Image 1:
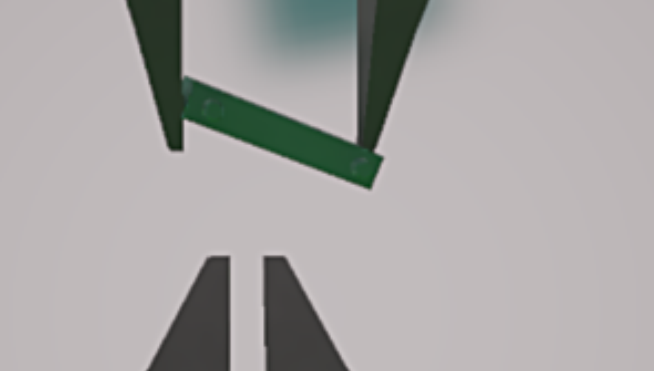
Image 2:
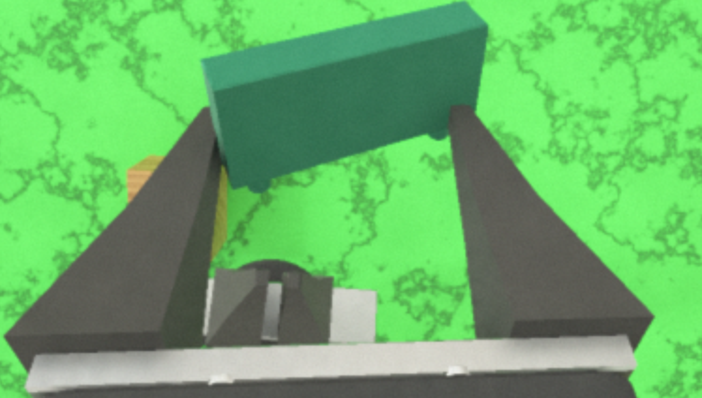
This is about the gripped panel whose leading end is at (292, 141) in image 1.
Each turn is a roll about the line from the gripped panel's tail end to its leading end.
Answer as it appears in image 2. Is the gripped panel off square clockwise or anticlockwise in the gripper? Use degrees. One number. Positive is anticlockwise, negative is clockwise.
21
